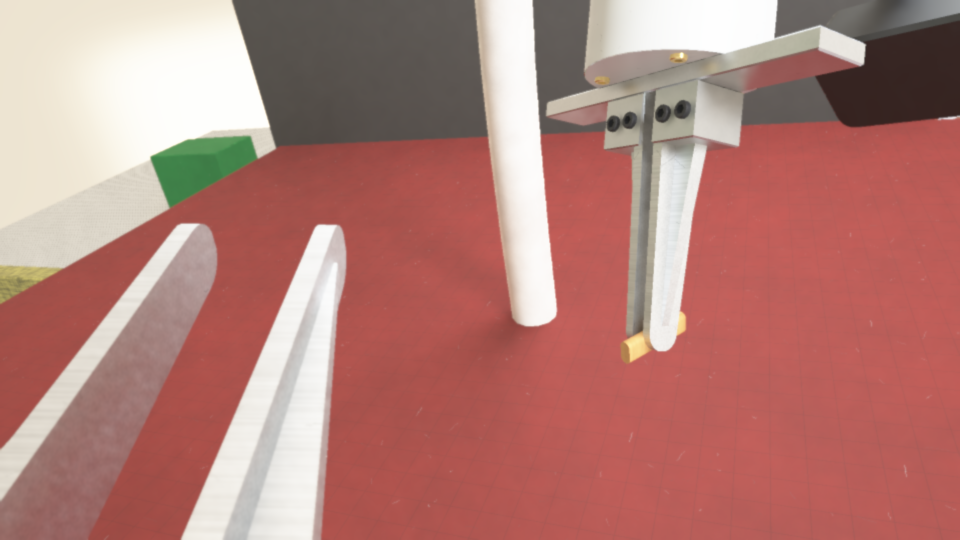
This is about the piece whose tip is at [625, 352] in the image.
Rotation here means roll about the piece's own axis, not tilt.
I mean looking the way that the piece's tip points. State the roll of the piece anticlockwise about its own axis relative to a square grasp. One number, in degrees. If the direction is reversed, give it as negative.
+16

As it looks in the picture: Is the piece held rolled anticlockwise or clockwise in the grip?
Clockwise

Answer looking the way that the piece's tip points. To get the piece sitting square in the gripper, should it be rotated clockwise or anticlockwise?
Clockwise

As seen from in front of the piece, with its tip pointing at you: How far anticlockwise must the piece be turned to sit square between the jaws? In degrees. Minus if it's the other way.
+16
